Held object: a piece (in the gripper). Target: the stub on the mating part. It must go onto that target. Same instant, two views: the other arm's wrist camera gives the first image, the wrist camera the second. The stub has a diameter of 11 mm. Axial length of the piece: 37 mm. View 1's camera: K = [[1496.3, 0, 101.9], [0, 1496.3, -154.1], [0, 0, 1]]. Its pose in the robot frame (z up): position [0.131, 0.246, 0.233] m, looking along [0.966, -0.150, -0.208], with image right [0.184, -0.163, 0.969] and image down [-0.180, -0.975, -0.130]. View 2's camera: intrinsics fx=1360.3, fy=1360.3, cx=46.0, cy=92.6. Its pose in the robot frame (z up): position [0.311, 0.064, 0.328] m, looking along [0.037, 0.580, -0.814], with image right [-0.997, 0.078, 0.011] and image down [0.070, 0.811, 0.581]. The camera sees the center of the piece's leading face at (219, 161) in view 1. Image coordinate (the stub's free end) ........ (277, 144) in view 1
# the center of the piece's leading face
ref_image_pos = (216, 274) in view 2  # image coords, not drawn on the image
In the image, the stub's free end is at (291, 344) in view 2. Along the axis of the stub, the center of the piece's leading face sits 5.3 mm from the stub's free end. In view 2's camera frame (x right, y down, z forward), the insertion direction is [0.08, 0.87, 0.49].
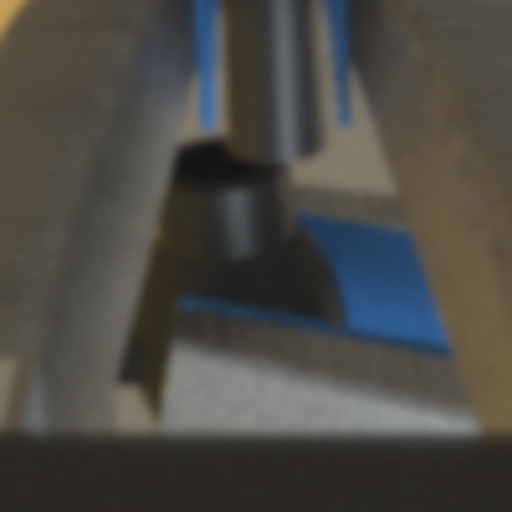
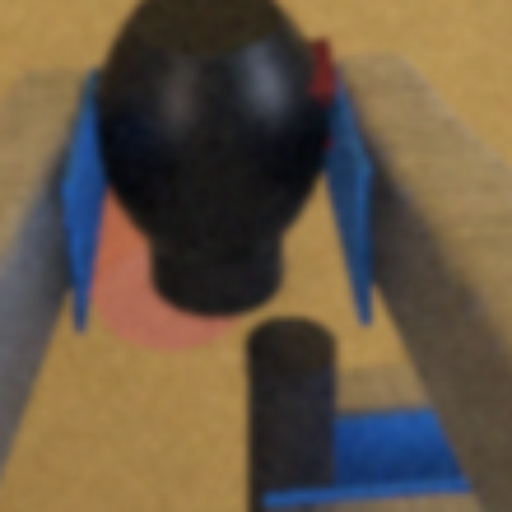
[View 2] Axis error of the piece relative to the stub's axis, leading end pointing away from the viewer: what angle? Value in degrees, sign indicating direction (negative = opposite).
3

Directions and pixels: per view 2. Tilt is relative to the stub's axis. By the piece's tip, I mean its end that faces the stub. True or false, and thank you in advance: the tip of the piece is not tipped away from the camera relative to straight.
False

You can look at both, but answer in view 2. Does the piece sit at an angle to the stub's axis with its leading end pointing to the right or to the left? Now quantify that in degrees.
right, 1 degree

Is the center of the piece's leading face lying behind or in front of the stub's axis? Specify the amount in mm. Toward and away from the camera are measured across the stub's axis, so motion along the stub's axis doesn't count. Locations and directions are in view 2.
behind, 6.5 mm

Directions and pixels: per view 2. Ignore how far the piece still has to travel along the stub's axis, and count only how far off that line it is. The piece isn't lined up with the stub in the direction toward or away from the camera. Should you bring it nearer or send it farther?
Nearer
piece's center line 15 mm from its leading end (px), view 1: (232, 278)
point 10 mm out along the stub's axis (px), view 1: (280, 228)
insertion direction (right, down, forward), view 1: [-0.06, -0.98, -0.17]
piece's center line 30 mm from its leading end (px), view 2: (207, 68)
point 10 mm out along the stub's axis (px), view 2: (292, 277)
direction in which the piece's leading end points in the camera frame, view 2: [0.10, 0.84, 0.54]
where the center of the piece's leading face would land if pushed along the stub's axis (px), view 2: (217, 308)
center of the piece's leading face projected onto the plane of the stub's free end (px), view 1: (216, 118)

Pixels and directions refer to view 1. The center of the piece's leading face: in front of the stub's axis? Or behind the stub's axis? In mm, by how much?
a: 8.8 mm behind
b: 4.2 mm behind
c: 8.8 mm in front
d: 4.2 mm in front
a

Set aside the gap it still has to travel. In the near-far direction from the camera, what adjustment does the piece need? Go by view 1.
Move it nearer the camera.
